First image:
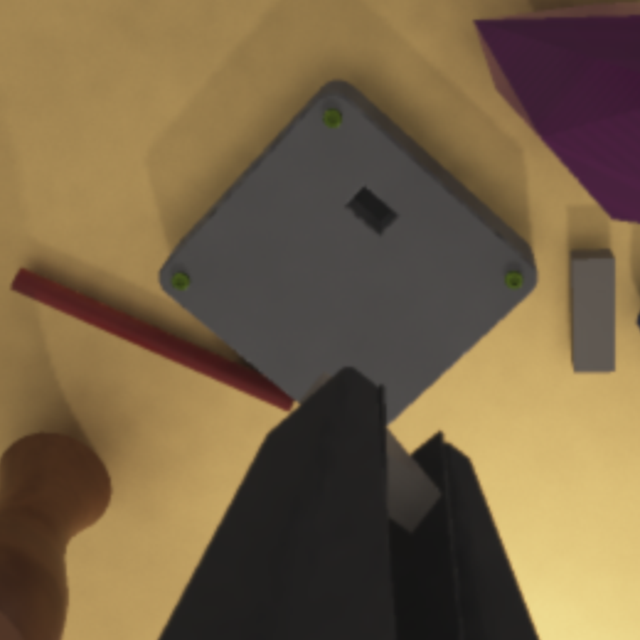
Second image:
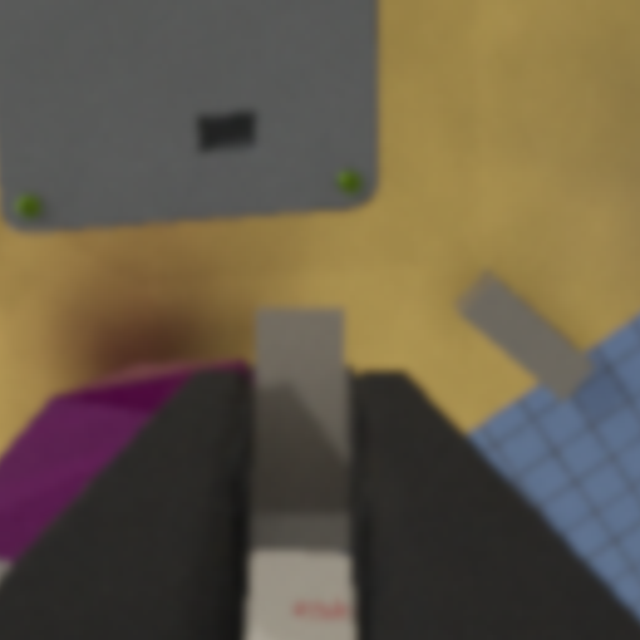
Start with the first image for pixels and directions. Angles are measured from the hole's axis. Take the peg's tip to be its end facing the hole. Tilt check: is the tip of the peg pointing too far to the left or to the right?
left

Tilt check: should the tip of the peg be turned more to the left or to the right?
right

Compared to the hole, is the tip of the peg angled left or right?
Left.

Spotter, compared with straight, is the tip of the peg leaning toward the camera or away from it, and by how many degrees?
Away from the camera, 13°

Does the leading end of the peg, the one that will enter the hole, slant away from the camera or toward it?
away
